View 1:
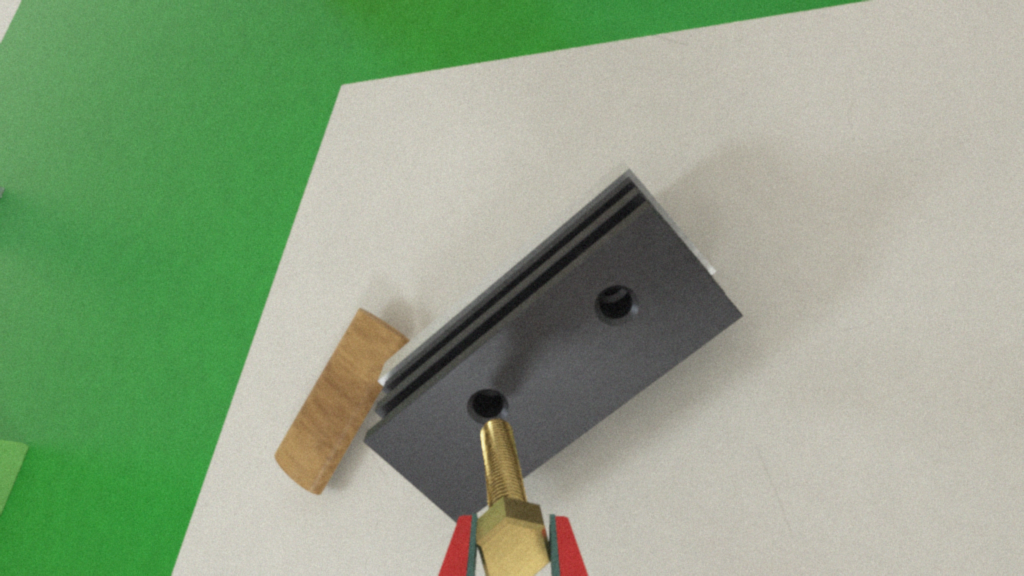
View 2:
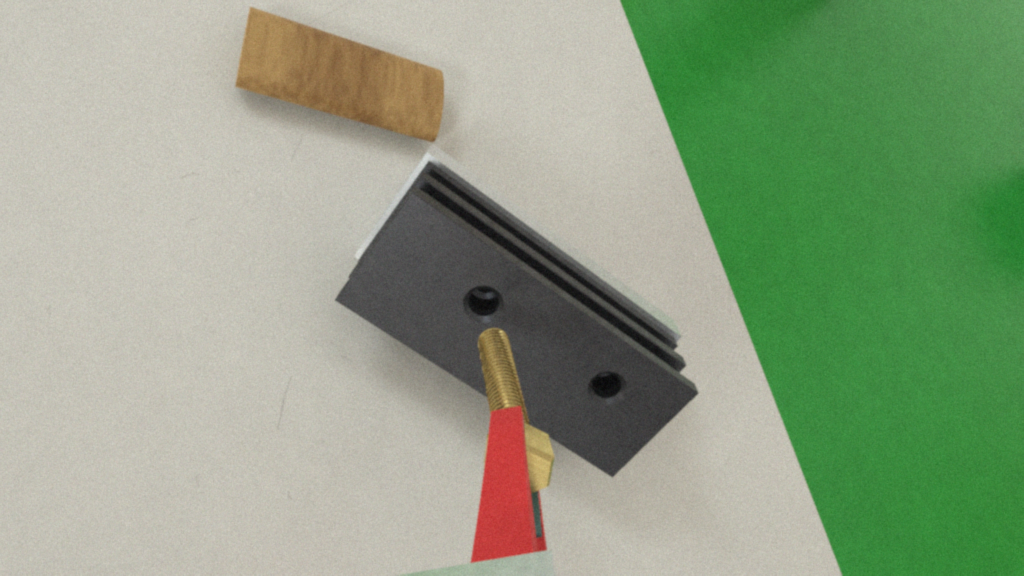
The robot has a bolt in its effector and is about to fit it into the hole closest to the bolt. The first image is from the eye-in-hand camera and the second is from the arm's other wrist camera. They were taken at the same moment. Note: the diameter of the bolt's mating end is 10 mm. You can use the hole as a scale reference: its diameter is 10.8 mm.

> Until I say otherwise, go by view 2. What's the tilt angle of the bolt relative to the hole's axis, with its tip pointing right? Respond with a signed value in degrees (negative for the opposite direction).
-8.7
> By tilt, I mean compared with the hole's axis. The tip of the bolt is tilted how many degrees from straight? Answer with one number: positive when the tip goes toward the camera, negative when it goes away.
+3.0°
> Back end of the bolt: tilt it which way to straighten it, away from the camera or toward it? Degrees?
Toward the camera, 3.0°
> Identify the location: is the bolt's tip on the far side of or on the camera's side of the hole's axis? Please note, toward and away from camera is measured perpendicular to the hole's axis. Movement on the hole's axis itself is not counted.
Far side
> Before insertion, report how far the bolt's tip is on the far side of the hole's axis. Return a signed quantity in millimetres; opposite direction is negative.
2.5
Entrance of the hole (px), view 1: [487, 407]
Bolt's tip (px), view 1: [496, 432]
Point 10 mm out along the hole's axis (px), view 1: [486, 423]
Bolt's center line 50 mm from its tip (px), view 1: [511, 525]
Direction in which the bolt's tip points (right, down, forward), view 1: [-0.09, -0.23, 0.97]
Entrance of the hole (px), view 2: [483, 304]
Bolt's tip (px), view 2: [493, 340]
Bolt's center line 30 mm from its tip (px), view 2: [504, 396]
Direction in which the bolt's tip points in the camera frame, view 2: [-0.13, -0.46, 0.88]
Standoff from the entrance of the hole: 20.6 mm
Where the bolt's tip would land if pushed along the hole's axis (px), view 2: [495, 312]
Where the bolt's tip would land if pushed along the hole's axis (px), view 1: [498, 398]
